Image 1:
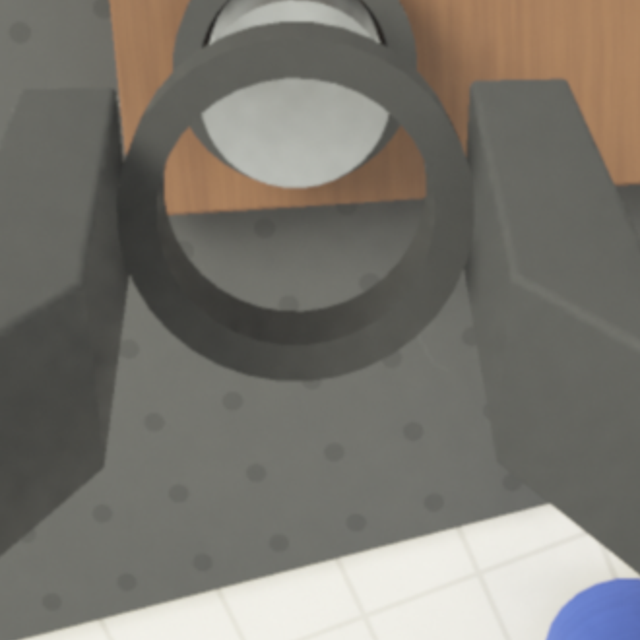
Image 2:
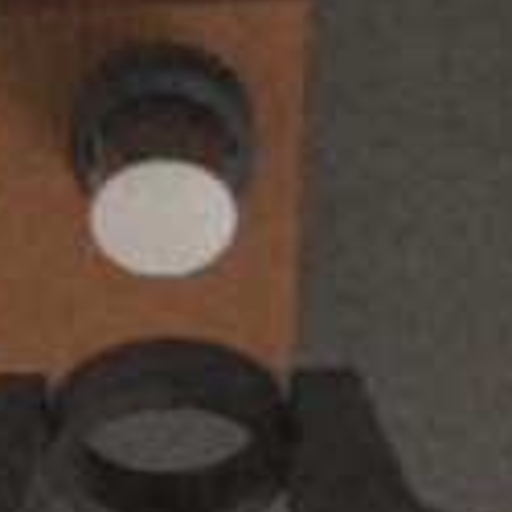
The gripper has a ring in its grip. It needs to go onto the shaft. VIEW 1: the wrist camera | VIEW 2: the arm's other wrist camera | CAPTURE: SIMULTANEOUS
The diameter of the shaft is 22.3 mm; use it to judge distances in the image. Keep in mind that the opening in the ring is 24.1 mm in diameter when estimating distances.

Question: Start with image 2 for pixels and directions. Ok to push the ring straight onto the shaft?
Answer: Yes. It's lined up and straight, so slide it straight on.
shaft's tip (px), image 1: [295, 95]
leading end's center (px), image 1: [294, 187]
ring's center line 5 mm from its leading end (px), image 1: [295, 203]
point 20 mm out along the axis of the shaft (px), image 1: [296, 136]
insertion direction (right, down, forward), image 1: [0.01, -0.29, 0.96]
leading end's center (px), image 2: [168, 416]
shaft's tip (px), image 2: [163, 221]
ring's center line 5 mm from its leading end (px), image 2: [168, 446]
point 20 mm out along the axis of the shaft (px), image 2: [164, 312]
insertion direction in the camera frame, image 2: [0.00, -0.79, 0.62]
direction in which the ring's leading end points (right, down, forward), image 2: [-0.01, -0.79, 0.61]
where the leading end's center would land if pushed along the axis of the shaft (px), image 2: [164, 221]
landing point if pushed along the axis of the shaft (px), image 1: [293, 95]
